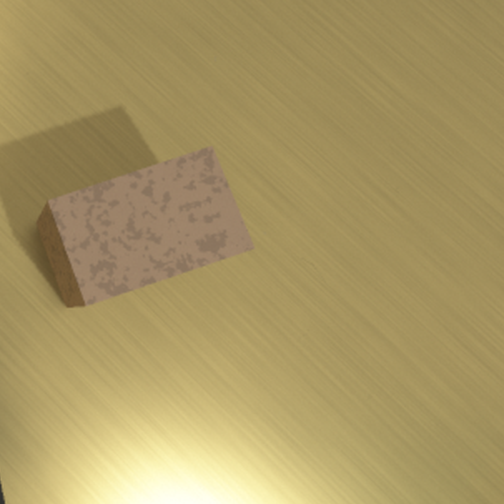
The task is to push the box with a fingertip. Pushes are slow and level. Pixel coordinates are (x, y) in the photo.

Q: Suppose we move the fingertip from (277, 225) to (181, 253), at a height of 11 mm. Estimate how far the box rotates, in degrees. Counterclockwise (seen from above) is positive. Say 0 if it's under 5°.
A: -19
